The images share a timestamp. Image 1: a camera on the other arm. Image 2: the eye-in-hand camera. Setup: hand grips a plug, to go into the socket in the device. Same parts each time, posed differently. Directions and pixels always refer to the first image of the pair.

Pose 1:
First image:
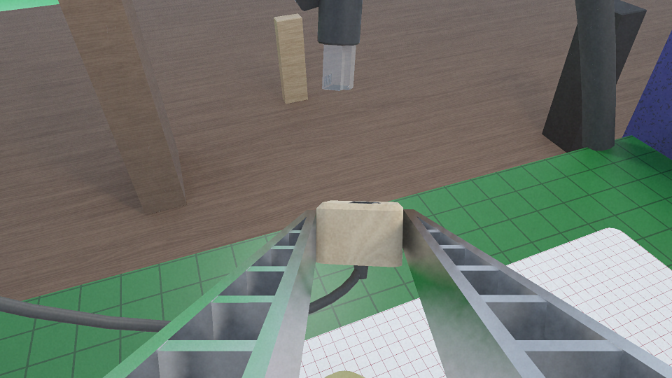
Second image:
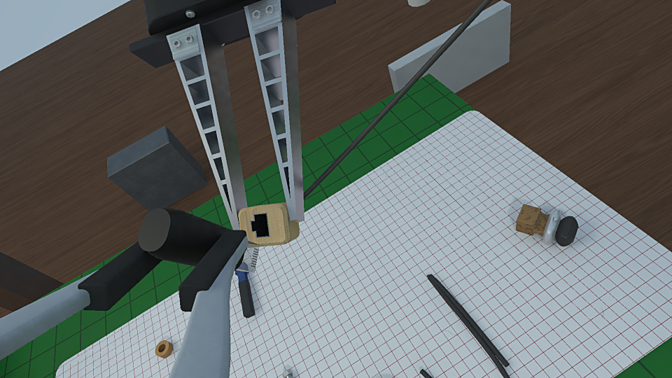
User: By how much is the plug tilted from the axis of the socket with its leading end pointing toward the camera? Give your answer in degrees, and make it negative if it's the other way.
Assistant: -22
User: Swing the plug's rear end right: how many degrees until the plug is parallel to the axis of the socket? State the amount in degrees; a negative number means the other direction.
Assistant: -3
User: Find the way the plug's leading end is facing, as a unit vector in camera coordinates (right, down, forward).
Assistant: [-0.05, 0.92, 0.38]

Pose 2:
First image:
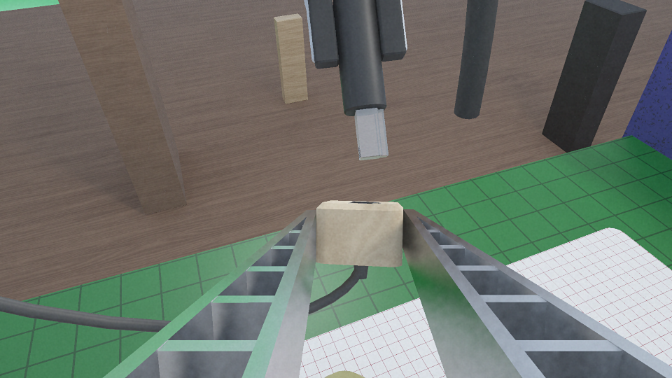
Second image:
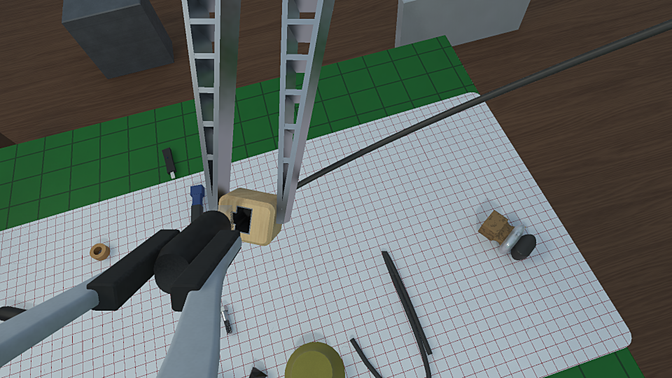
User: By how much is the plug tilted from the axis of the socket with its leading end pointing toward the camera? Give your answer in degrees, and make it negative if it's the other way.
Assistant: 1
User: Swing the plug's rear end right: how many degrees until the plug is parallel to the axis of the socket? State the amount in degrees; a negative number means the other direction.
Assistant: 7
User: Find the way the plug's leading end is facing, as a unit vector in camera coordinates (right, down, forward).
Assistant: [0.11, 0.99, -0.02]

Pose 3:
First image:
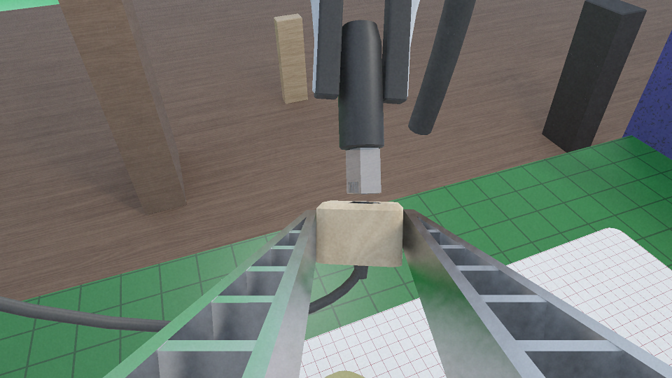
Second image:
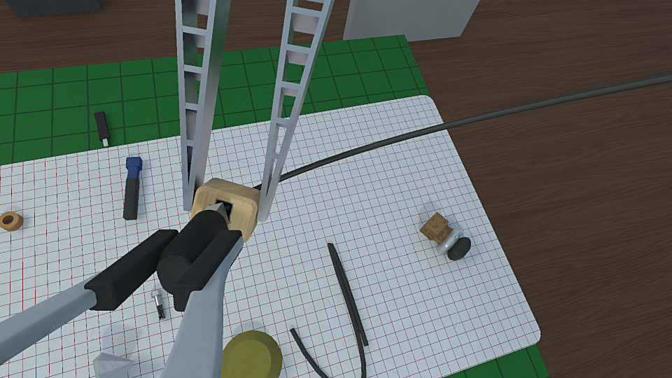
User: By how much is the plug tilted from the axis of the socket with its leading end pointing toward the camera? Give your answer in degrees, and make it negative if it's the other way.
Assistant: 0
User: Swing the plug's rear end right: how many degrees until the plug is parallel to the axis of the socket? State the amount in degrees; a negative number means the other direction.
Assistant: 3
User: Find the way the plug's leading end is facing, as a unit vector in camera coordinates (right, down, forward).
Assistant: [0.03, 1.00, 0.00]
